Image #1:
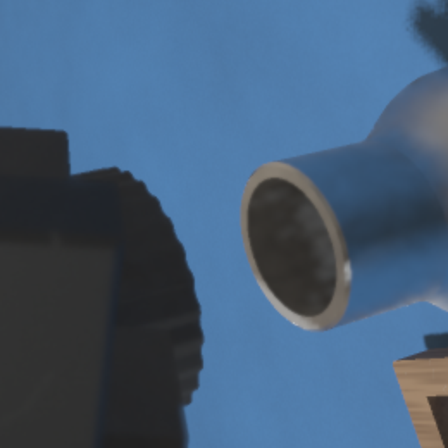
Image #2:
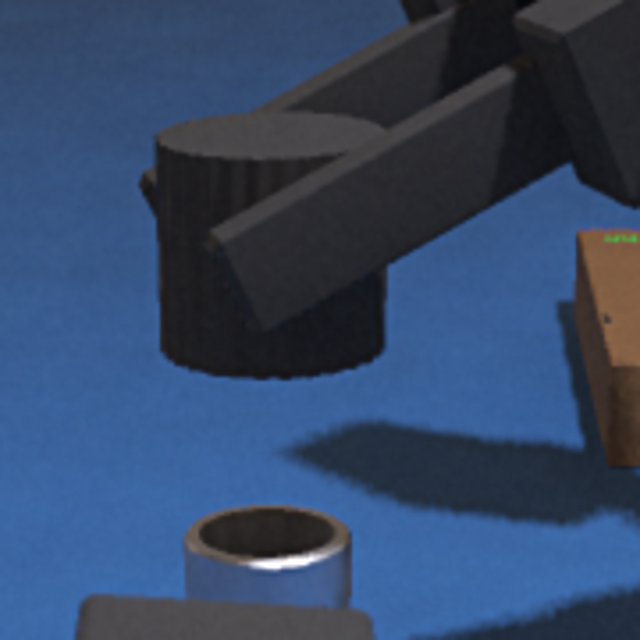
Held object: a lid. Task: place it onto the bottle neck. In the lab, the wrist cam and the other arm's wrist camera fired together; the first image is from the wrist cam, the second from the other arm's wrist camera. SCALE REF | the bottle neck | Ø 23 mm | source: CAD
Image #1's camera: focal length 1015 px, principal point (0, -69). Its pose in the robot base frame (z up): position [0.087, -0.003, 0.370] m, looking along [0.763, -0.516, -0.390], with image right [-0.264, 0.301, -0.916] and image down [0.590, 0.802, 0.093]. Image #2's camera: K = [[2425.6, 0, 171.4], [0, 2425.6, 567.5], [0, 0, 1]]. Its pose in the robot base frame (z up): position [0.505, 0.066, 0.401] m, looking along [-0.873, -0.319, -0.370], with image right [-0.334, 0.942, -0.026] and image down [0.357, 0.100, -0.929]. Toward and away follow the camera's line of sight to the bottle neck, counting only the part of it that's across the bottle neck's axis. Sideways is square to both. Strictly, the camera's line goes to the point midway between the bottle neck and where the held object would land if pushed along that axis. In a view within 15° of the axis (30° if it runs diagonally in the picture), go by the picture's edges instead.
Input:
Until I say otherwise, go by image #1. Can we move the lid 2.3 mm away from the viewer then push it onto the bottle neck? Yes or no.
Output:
Yes. It's already straight, so go ahead.
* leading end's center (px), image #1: (134, 286)
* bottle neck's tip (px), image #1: (289, 246)
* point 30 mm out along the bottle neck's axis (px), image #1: (98, 297)
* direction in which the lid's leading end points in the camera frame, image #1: [0.92, -0.09, 0.39]
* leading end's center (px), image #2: (273, 346)
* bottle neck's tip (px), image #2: (267, 532)
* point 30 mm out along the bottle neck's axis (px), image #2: (264, 320)
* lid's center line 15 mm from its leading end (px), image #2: (271, 236)
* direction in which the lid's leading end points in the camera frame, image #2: [0.03, 0.93, 0.37]
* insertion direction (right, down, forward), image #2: [0.03, 0.93, 0.37]
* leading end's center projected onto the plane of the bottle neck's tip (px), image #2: (275, 527)
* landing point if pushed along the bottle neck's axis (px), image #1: (298, 243)
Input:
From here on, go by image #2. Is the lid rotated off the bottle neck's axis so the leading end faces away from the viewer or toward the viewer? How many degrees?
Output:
0 degrees
